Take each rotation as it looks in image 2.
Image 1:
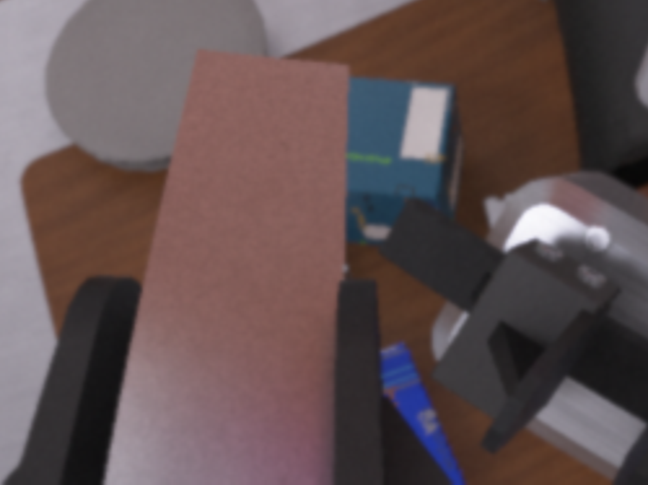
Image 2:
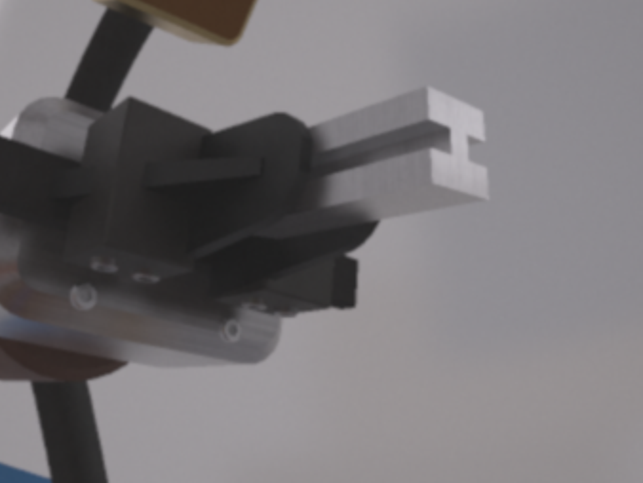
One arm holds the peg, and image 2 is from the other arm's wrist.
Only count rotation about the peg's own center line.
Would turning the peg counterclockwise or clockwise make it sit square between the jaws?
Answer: Clockwise
